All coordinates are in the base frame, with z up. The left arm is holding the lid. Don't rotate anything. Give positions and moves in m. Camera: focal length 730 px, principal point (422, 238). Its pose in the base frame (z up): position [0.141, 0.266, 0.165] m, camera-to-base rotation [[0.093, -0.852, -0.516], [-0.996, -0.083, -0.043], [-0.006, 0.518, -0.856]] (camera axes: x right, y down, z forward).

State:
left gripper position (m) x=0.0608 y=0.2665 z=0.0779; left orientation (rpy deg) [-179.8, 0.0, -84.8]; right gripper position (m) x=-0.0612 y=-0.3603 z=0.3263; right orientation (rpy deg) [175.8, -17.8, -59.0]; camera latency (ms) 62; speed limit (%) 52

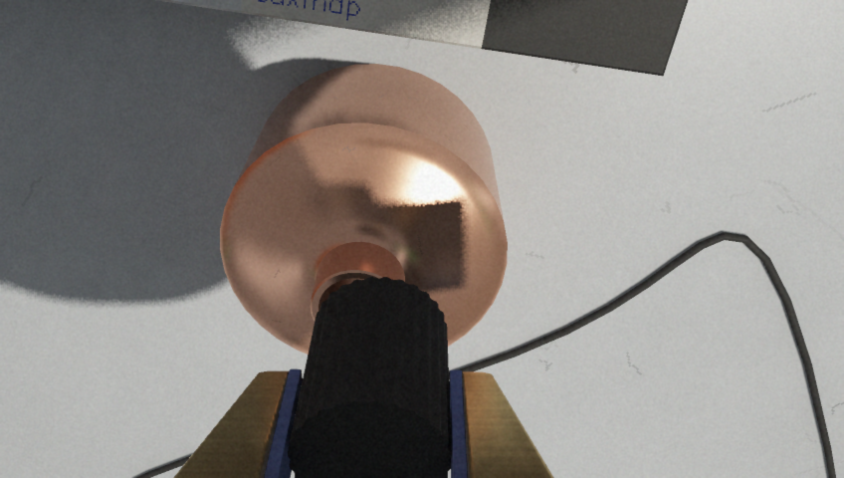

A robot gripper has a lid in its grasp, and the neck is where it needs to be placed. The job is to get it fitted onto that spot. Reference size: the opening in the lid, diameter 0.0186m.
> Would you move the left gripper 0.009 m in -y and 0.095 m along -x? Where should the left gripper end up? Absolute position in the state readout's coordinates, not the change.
x=-0.0342 y=0.2575 z=0.0779
